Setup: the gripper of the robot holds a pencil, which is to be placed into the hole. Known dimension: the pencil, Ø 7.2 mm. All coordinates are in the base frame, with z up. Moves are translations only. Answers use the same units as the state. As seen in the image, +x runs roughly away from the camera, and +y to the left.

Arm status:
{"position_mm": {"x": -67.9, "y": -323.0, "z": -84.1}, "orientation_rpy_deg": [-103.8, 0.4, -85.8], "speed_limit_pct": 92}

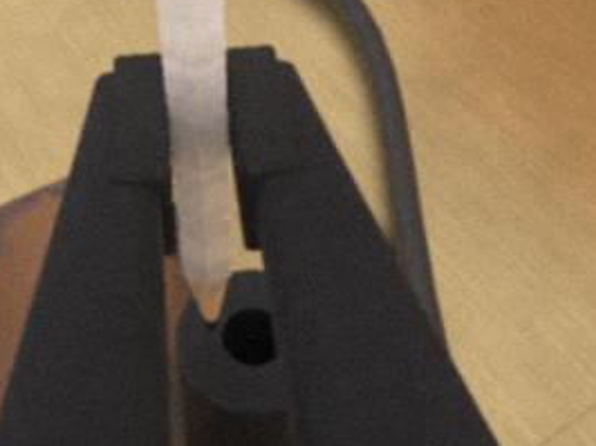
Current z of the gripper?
-84.1
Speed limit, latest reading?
92%
